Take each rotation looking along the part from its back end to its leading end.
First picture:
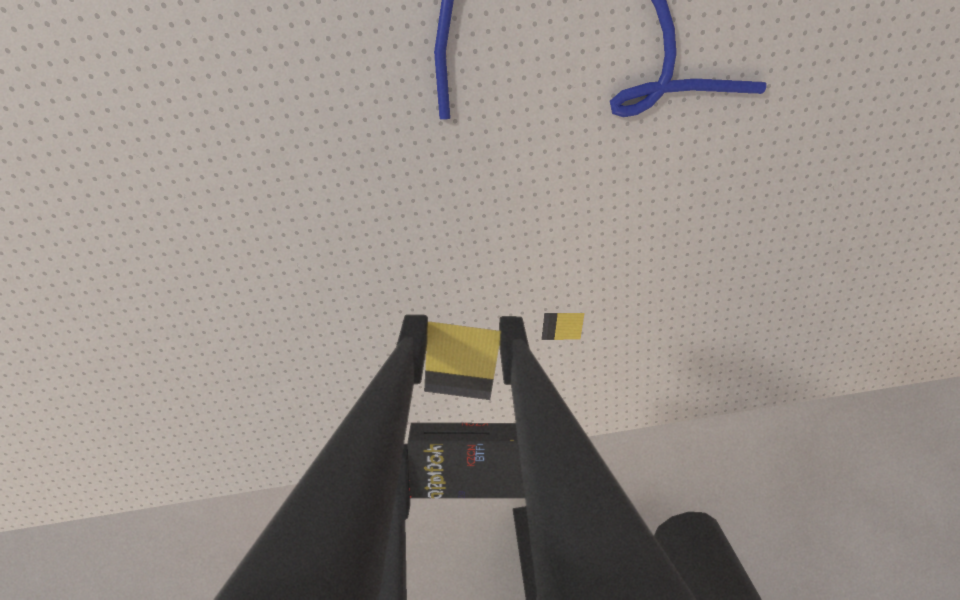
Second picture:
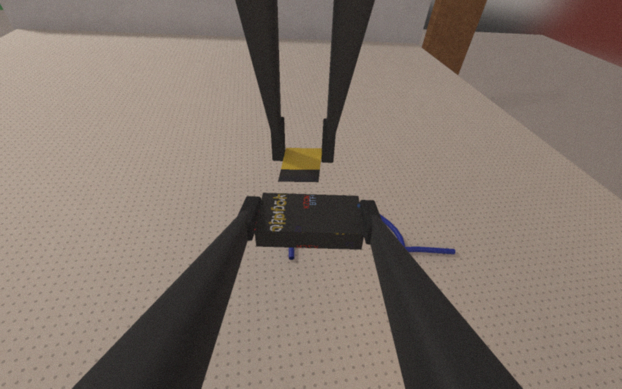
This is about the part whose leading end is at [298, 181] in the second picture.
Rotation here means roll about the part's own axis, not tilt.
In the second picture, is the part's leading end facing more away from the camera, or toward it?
Toward
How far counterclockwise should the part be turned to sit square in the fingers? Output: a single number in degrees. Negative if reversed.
6
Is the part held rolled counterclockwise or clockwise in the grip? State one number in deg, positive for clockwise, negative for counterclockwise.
6
